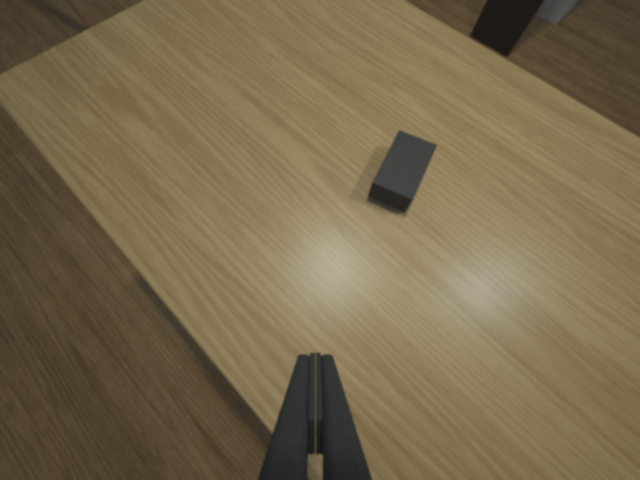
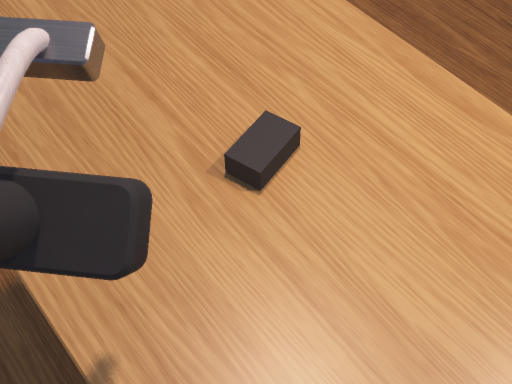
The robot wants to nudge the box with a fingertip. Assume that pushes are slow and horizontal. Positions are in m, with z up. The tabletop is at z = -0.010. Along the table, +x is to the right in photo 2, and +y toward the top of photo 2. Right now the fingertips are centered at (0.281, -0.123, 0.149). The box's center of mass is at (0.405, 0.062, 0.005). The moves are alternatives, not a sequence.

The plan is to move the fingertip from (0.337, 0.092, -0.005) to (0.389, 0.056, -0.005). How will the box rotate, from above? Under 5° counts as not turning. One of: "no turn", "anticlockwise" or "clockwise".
anticlockwise

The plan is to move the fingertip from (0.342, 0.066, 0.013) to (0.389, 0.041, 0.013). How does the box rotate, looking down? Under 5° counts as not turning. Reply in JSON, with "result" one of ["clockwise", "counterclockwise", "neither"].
{"result": "counterclockwise"}

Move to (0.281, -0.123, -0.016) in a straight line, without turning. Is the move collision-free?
No.

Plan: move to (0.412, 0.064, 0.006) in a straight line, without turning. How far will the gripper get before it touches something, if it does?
About 0.235 m

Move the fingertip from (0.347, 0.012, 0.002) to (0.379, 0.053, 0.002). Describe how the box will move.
It slides, and turns clockwise by about 10° (seen from above).

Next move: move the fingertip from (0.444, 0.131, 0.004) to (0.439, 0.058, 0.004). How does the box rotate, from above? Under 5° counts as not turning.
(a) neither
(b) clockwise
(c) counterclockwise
b

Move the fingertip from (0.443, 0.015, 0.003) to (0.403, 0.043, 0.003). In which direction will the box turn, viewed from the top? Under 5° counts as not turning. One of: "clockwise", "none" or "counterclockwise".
clockwise

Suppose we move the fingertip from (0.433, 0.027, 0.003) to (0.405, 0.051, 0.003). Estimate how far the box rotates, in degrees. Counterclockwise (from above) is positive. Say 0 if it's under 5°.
-17
